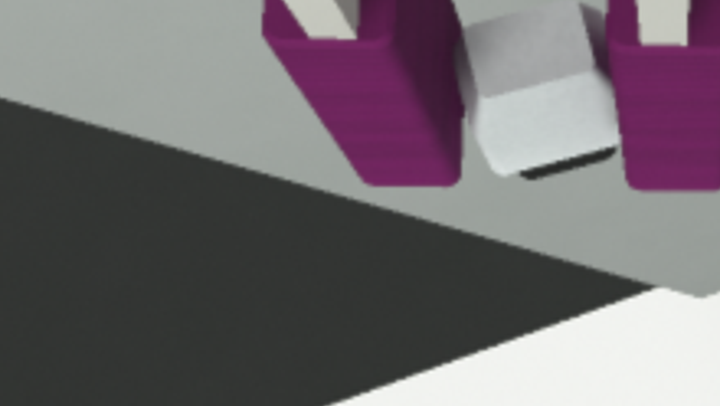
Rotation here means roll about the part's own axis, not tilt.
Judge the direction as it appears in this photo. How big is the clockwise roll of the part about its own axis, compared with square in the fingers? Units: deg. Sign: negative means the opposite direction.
-16
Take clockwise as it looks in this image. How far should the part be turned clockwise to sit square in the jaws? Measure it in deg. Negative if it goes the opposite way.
16
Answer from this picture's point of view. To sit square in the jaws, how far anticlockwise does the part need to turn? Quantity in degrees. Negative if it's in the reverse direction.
-16
